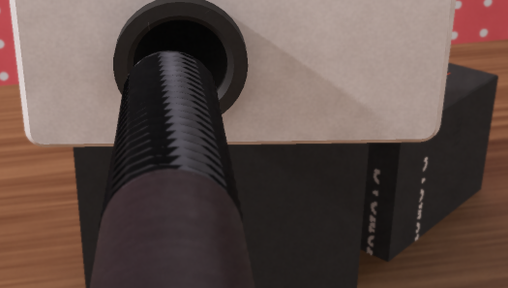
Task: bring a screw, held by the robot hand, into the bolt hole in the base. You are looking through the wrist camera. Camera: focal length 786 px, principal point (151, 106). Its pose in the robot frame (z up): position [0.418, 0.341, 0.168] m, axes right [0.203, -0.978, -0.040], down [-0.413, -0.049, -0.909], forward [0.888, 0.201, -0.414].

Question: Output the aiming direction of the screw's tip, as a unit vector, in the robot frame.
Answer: [0.98, 0.19, -0.10]

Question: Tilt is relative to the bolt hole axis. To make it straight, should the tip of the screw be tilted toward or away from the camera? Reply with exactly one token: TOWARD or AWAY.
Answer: TOWARD

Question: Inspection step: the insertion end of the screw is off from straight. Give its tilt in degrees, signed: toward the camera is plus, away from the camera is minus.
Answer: -6°

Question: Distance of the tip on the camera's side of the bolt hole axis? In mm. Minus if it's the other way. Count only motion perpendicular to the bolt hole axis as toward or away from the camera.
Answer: -1.4

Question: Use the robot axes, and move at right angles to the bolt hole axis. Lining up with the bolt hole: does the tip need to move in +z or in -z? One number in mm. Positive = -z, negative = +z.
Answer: -1.2

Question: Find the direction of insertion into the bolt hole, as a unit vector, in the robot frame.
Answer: [0.99, 0.16, 0.00]

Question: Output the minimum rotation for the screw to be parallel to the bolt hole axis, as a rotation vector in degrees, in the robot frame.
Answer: [1, -5, -2]

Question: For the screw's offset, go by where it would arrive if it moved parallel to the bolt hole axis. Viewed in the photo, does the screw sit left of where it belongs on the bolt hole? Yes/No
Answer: Yes

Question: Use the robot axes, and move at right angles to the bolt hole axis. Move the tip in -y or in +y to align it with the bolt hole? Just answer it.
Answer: -y
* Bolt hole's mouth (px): (180, 67)
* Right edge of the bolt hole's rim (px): (227, 69)
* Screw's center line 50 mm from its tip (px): (171, 239)
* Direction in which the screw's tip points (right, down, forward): [0.02, -0.33, 0.95]
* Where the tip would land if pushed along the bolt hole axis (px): (170, 73)
